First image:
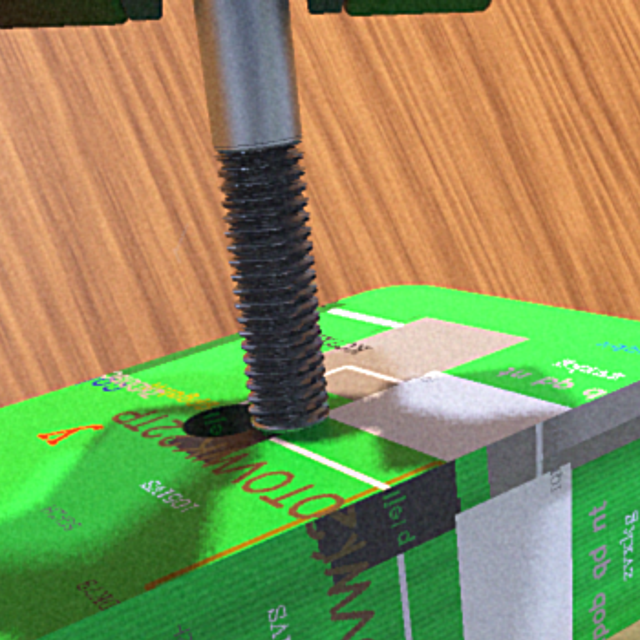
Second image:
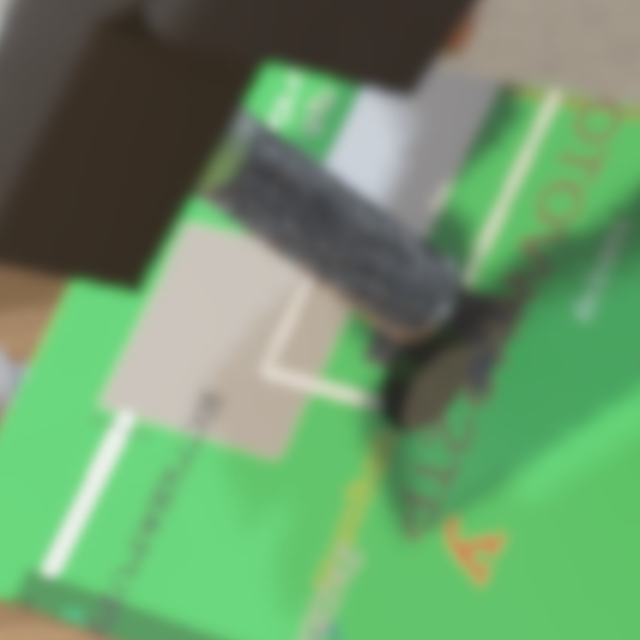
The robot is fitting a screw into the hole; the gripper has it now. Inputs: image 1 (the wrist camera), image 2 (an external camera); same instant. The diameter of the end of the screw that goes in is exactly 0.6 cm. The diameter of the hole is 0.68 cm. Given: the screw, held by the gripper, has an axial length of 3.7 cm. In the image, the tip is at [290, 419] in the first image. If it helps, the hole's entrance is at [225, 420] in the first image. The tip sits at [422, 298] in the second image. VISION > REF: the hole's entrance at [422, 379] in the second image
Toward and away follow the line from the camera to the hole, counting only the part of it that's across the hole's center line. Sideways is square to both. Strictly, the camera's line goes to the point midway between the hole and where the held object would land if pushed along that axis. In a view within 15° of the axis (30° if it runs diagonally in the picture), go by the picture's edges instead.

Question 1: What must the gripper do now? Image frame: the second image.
Shift the screw 4 mm toward the bottom of the picture and 4 mm to the near side. Then slide it straight in.
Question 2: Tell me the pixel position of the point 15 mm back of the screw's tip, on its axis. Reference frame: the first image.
[265, 206]
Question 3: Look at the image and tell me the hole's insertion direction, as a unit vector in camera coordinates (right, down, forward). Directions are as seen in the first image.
[0.15, 0.88, 0.46]
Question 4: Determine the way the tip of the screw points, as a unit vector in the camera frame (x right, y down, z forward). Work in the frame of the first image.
[0.12, 0.88, 0.46]
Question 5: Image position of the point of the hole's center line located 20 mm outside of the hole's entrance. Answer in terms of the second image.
[201, 228]
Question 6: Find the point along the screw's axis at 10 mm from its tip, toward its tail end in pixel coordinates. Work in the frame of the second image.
[314, 220]
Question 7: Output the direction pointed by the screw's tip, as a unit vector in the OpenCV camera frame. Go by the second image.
[0.61, 0.50, 0.62]
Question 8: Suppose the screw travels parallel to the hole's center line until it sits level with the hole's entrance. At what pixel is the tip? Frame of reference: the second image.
[424, 299]
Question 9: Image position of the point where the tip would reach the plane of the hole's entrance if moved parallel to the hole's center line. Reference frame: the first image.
[290, 422]
